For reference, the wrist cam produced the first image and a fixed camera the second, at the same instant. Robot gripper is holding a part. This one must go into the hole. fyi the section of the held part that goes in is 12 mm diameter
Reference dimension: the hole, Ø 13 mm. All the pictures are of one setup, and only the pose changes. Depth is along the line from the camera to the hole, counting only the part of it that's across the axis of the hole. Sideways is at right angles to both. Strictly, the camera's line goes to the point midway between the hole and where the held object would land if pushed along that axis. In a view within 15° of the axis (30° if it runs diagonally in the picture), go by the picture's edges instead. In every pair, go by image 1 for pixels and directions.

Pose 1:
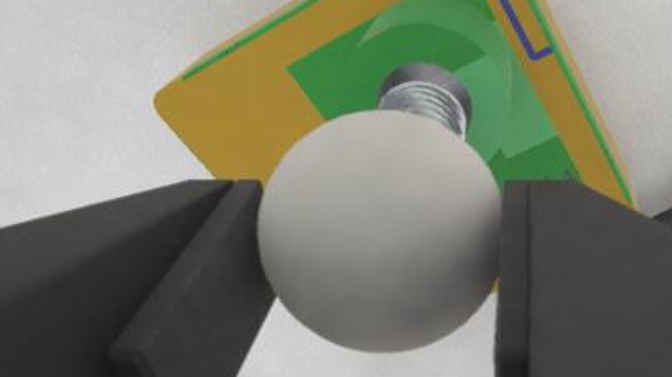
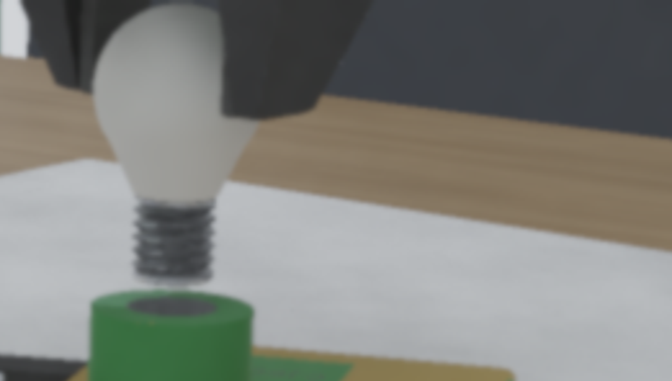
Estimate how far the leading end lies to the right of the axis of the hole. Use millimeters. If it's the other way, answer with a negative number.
0.3

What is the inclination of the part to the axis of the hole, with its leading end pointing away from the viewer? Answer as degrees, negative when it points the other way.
0

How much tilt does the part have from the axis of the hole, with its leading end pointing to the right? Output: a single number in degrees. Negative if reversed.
0
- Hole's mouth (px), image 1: [424, 109]
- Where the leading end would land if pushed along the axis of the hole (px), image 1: [426, 109]

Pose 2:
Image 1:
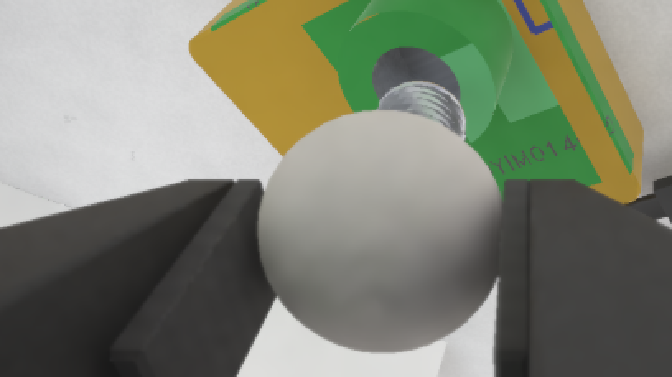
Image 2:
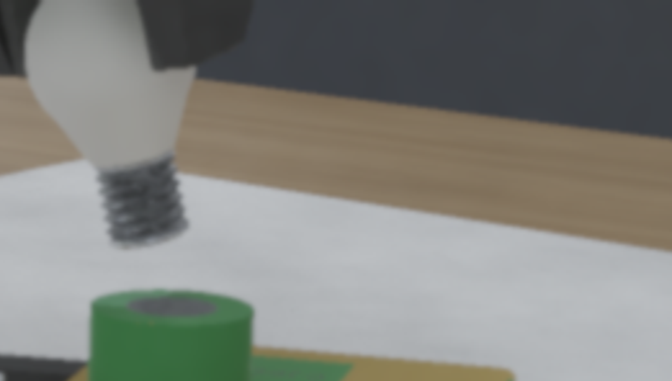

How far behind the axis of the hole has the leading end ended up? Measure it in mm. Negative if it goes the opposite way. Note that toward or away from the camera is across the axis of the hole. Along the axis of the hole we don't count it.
-2.7

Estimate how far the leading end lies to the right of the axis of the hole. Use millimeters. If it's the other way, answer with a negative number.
2.8

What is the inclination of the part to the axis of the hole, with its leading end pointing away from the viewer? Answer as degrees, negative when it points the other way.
14

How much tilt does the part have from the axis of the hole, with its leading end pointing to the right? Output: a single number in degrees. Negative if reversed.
-3
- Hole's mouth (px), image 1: [416, 88]
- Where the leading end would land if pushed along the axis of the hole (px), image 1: [440, 83]

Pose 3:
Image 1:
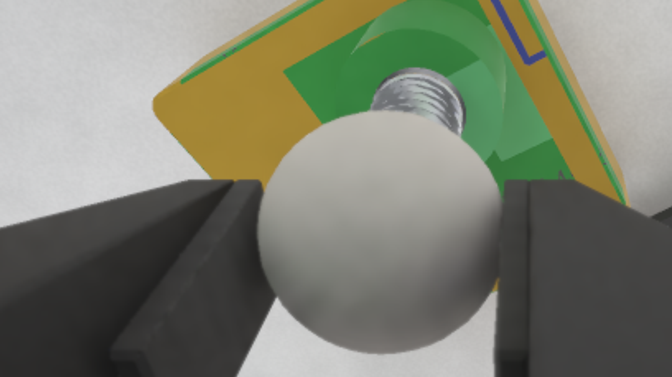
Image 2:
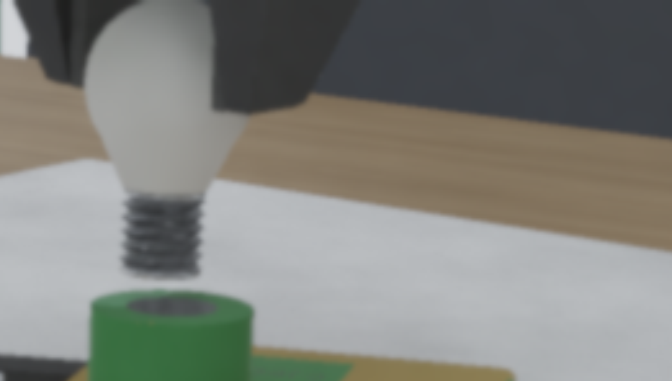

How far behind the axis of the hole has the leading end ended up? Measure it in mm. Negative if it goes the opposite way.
-2.2

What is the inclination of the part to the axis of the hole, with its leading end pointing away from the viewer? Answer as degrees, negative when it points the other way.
-2

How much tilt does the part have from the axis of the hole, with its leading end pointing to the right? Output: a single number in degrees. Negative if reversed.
-2
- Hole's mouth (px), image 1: [419, 113]
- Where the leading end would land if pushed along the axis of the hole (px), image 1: [423, 99]

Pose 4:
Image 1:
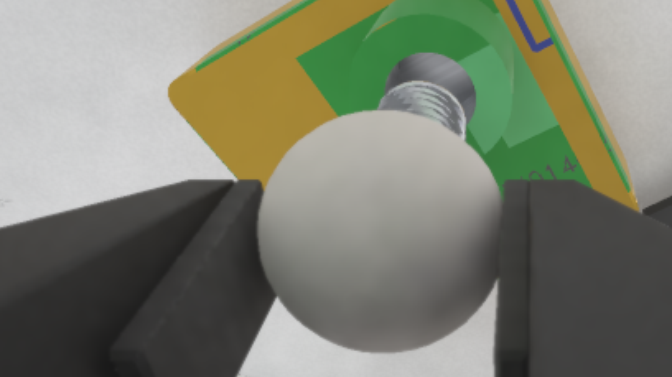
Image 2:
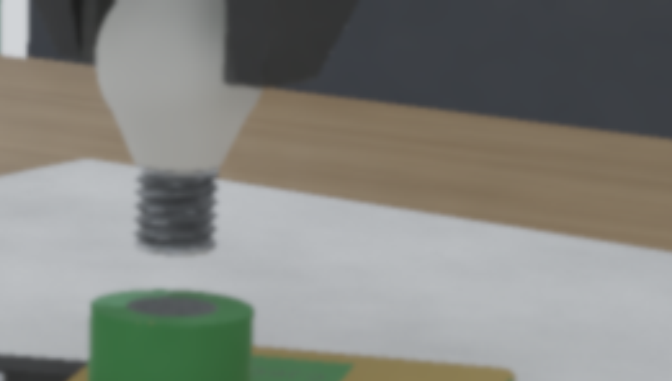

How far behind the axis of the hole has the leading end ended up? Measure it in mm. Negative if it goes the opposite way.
0.0

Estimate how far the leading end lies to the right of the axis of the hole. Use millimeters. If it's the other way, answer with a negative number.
0.0

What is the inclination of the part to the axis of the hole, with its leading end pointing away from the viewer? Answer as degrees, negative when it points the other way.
0

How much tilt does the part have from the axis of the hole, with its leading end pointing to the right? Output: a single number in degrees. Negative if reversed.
0
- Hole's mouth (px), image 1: [430, 97]
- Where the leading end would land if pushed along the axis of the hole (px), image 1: [430, 97]
